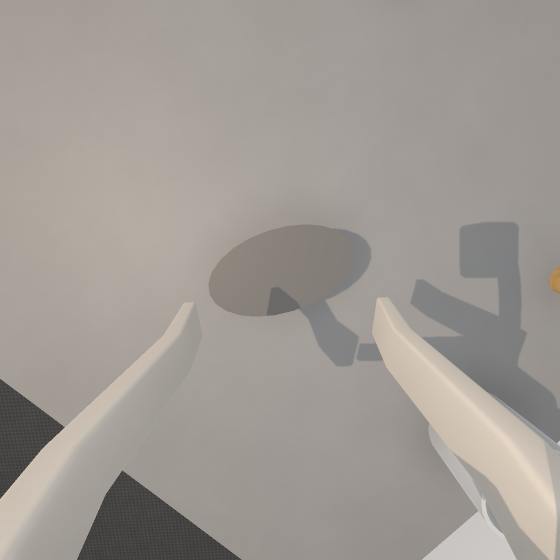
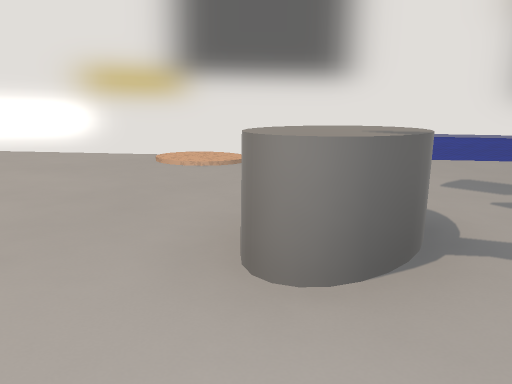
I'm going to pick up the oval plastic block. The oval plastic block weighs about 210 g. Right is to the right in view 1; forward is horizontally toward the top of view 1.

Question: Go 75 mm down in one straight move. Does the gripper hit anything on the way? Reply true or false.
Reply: true
